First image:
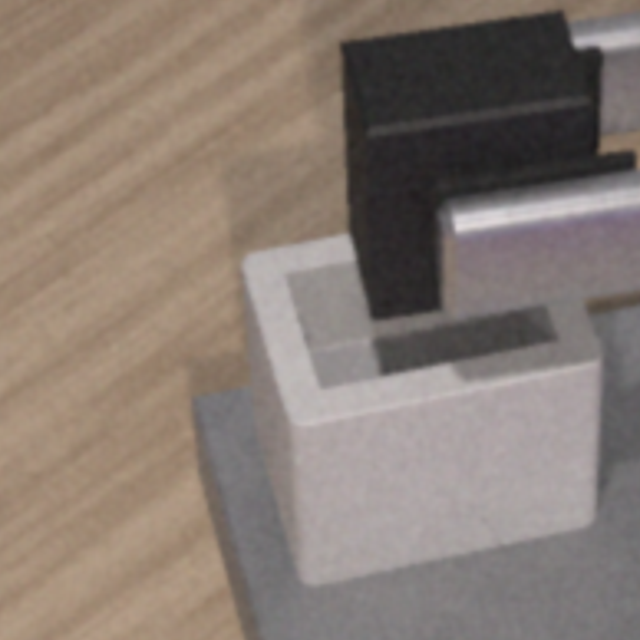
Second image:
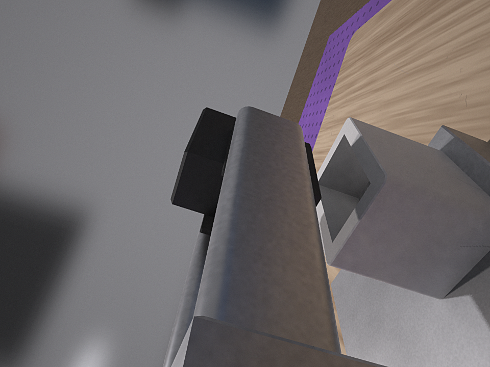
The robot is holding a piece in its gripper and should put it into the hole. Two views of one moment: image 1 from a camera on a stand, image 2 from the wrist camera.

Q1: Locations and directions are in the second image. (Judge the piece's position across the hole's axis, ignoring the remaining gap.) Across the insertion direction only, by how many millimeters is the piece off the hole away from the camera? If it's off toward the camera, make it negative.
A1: -4.1 mm
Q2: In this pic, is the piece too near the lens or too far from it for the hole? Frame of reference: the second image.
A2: Too near
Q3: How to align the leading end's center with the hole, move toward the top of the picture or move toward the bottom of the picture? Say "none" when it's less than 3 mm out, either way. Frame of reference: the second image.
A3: Up
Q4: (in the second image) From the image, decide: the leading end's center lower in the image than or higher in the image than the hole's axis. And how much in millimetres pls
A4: Lower, 5.8 mm
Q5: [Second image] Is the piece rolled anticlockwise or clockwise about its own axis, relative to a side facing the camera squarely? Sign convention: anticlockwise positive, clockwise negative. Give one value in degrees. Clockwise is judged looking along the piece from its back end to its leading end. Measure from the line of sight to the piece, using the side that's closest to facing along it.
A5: -31
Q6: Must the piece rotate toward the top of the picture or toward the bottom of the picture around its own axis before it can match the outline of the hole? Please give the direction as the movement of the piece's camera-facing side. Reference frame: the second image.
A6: Up
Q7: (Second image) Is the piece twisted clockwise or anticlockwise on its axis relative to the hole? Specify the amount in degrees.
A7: Clockwise, 3°
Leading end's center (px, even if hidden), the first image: [466, 261]
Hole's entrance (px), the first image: [420, 307]
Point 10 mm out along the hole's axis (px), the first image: [419, 262]
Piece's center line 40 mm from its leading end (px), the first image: [465, 68]
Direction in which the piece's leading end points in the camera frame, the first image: [-0.02, 0.63, 0.77]
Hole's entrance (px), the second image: [338, 183]
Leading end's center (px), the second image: [304, 190]
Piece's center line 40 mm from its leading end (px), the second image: [188, 151]
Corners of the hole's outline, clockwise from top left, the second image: [344, 133], [370, 183], [332, 242], [316, 184]
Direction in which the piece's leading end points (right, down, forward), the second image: [0.94, 0.31, 0.12]
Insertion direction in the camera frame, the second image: [0.94, 0.31, 0.12]
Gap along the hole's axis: 12.0 mm
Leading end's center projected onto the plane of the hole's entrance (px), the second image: [337, 201]
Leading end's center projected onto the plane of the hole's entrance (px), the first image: [466, 315]
